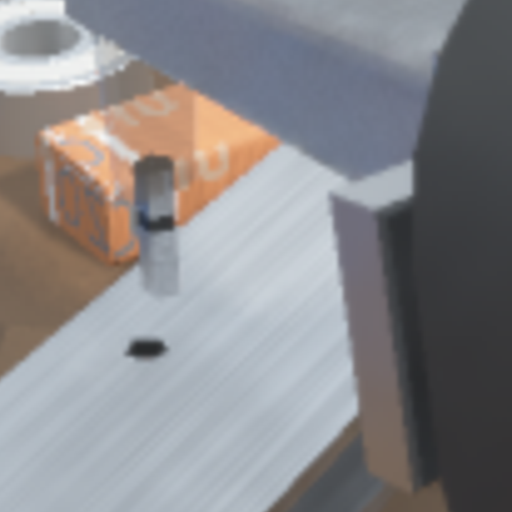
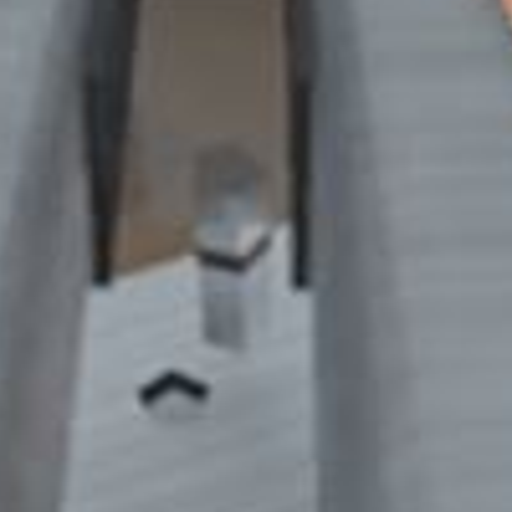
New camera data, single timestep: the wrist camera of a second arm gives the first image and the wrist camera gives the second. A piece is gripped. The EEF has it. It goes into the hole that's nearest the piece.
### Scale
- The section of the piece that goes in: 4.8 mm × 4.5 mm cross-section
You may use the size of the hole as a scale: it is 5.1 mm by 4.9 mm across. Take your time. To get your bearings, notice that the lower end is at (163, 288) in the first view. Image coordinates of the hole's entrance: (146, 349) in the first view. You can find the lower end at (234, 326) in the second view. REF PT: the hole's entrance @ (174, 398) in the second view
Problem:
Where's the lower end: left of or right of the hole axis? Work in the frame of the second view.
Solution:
Right
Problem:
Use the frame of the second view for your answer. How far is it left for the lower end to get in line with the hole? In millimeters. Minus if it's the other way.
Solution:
4
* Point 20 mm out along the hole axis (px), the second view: (157, 217)
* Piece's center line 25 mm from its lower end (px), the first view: (149, 97)
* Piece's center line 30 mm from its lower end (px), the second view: (220, 12)
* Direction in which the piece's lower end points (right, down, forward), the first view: [0.02, 0.88, 0.48]
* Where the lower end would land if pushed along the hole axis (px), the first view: (166, 327)
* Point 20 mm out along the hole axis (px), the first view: (134, 198)
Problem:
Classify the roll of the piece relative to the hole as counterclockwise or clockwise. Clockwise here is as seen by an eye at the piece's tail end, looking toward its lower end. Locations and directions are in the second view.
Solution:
Clockwise
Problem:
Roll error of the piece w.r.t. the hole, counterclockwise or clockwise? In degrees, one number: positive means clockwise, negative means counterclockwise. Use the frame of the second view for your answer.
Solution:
23
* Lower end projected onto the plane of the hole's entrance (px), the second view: (236, 371)
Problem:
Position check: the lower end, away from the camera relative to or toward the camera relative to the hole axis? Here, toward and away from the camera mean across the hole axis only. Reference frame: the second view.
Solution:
Away
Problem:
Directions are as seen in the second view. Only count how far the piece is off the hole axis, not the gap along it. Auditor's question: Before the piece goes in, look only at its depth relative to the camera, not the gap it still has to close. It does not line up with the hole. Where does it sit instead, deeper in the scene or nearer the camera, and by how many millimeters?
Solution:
Deeper in the scene, 2 mm
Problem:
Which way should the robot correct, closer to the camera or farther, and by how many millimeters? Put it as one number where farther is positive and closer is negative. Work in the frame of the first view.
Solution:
-4 mm
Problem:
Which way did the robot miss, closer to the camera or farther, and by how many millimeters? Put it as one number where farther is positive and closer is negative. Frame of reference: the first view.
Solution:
+4 mm
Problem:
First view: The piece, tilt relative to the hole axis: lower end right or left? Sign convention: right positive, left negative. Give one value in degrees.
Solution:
0
